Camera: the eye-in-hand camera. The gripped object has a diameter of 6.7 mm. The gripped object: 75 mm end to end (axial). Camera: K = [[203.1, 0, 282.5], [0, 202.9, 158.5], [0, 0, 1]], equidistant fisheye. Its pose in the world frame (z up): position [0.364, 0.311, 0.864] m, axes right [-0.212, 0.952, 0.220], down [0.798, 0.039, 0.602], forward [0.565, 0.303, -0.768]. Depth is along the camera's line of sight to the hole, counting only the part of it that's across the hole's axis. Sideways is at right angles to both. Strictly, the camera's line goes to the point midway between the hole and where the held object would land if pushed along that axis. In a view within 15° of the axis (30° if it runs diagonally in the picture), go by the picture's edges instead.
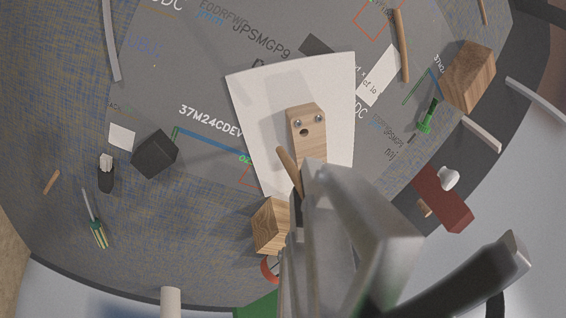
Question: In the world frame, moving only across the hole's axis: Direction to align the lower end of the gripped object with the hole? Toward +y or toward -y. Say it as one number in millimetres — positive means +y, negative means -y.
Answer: 17
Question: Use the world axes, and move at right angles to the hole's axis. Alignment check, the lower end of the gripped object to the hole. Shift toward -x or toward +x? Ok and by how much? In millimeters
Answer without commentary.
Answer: -x, 15 mm
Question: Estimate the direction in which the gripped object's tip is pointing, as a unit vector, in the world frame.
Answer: [0.27, 0.06, -0.96]
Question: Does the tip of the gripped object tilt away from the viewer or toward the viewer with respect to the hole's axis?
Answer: away
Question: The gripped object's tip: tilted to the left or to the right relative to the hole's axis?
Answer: left
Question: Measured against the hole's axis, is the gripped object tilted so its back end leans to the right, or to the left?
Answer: right
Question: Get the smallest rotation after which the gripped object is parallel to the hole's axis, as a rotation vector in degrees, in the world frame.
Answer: [-4, 16, 0]
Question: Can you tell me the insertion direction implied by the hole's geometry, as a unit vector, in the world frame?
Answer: [0.00, 0.00, -1.00]
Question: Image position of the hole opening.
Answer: (304, 132)
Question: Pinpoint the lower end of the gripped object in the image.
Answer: (279, 149)
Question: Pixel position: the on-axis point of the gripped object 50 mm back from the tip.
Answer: (297, 178)
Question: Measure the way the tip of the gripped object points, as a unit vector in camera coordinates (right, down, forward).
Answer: [-0.21, -0.36, 0.91]
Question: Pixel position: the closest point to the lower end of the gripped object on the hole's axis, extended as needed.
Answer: (305, 135)
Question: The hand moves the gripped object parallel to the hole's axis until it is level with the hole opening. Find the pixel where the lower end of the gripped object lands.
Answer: (278, 147)
